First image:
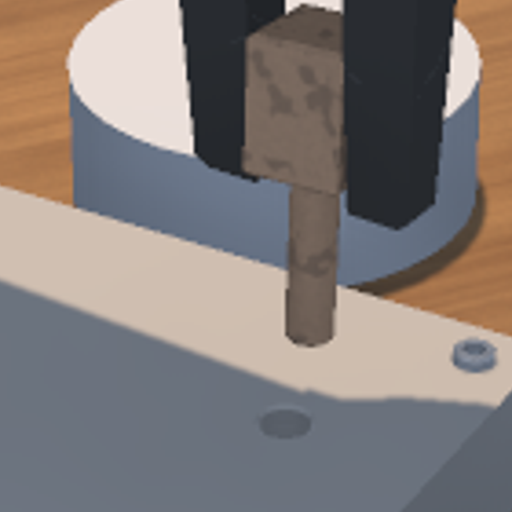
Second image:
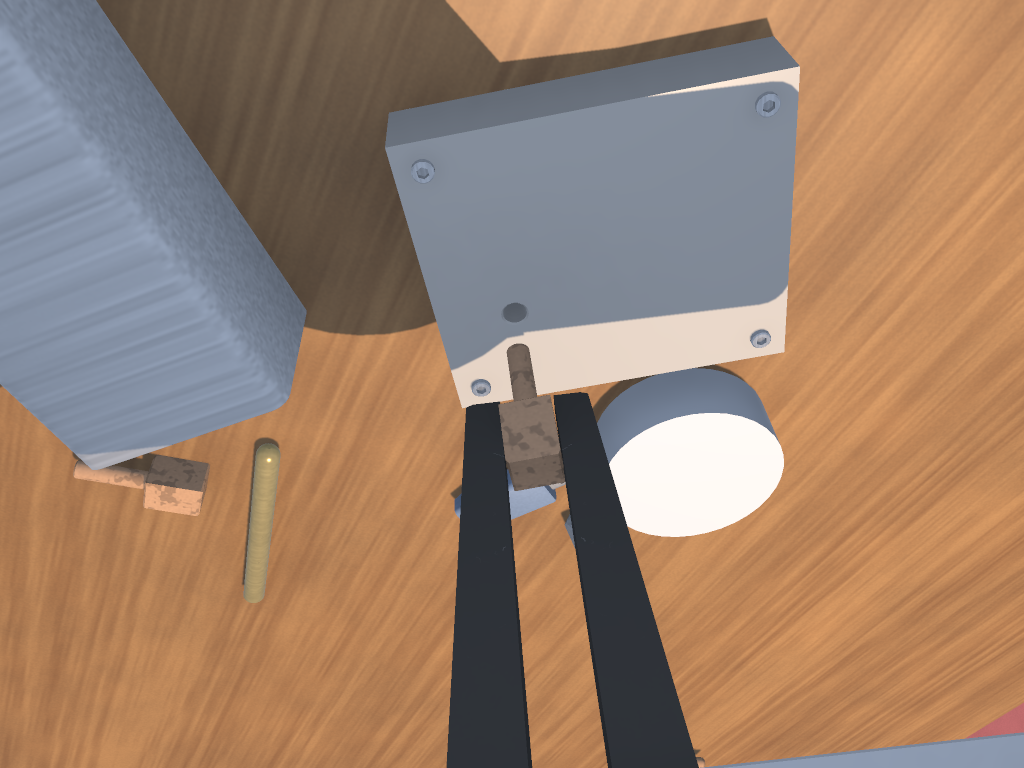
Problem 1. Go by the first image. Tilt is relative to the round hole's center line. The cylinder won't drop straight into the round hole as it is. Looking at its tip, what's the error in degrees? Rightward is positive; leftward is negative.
-2°
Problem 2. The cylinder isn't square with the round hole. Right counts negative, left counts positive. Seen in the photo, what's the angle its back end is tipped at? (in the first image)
-2°
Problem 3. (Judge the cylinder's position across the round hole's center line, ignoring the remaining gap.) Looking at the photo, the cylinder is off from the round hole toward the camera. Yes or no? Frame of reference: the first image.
No
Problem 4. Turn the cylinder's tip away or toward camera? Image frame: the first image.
away
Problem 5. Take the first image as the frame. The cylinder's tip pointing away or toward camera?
toward
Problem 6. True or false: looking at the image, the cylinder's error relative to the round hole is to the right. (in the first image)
True
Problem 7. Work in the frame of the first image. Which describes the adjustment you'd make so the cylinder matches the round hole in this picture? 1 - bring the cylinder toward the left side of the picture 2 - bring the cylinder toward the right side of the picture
1
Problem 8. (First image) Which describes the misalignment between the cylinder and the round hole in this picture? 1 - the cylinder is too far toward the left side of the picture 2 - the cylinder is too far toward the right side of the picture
2
